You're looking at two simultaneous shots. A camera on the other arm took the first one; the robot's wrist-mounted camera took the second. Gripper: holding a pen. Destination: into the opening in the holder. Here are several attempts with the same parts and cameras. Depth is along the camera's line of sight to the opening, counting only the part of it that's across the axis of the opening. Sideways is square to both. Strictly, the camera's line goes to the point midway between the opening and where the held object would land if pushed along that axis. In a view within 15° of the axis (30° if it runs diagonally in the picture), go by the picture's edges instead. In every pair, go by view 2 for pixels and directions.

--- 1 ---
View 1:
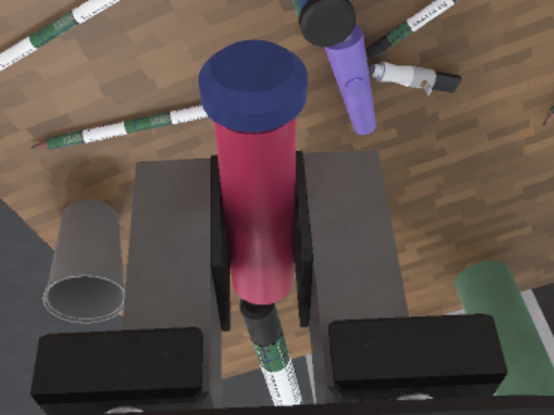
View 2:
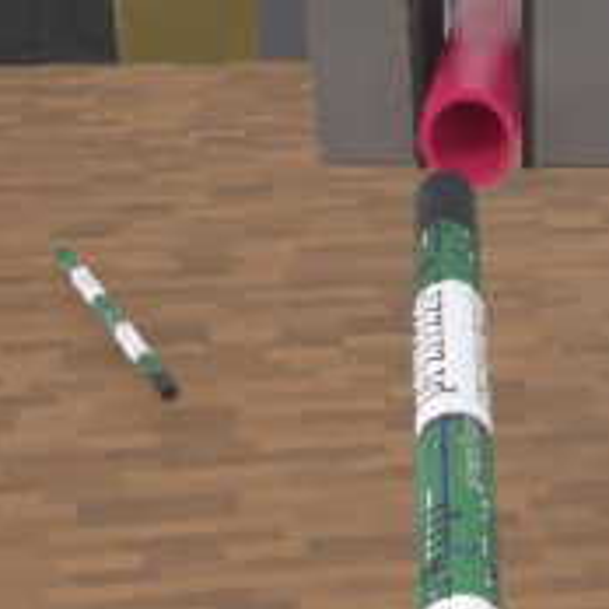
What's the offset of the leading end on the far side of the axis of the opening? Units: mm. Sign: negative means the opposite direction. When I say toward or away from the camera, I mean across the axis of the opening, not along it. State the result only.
2.2
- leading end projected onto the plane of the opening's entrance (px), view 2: (455, 154)
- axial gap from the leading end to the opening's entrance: 12.0 mm

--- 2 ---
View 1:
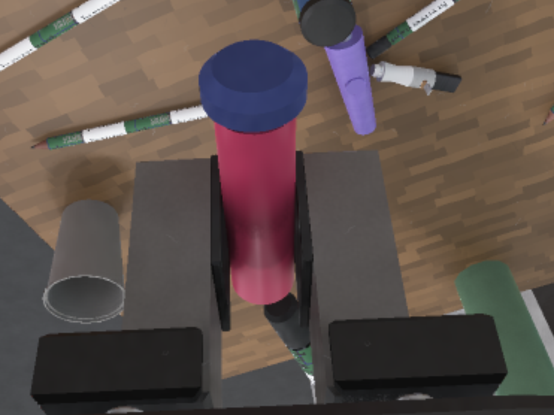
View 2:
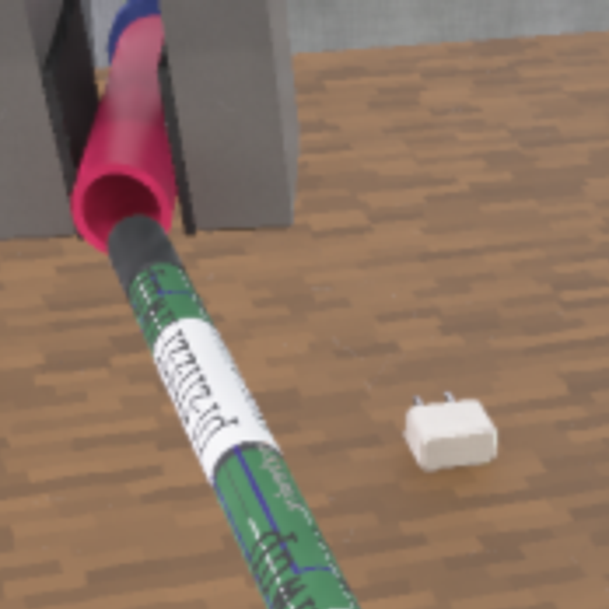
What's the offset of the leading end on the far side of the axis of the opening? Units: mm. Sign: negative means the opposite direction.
-1.7
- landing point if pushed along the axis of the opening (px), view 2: (144, 206)
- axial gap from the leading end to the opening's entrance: 9.4 mm
